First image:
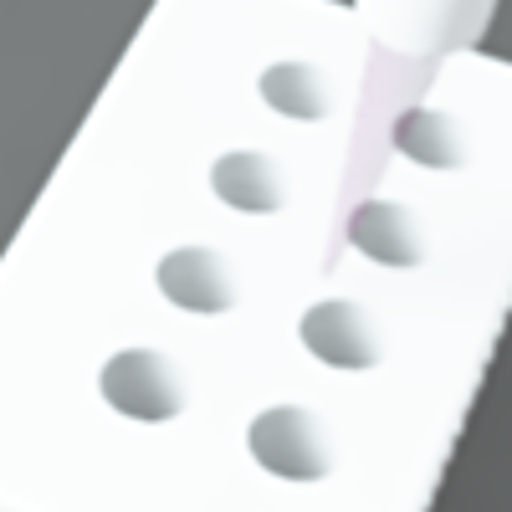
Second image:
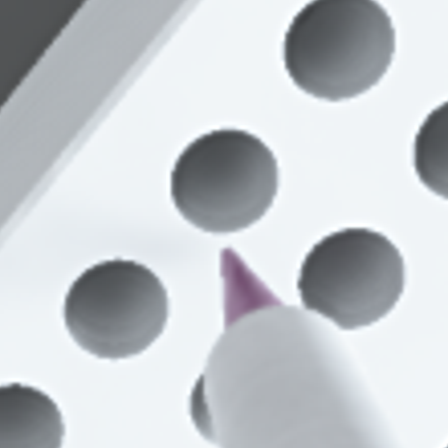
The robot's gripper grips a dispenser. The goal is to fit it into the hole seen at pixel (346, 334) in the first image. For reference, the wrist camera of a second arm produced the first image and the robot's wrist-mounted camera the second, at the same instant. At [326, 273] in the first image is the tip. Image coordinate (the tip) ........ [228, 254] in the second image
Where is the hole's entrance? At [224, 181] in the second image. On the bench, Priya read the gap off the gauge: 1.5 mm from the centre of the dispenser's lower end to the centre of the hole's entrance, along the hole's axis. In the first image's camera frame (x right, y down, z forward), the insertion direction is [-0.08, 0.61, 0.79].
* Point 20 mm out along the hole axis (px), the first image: [405, 148]
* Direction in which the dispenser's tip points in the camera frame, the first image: [-0.12, 0.61, 0.78]
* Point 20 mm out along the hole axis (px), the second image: [276, 259]
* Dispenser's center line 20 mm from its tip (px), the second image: [265, 343]
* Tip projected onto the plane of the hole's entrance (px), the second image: [224, 249]
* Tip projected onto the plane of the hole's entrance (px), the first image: [322, 286]
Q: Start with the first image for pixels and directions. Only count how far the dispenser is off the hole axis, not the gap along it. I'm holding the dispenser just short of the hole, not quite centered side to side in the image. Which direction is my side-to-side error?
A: Leftward.
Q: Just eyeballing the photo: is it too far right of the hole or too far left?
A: It's too far left.
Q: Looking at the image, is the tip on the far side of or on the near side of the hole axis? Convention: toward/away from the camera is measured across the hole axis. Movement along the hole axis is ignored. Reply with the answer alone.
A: Far side
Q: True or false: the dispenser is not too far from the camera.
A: False
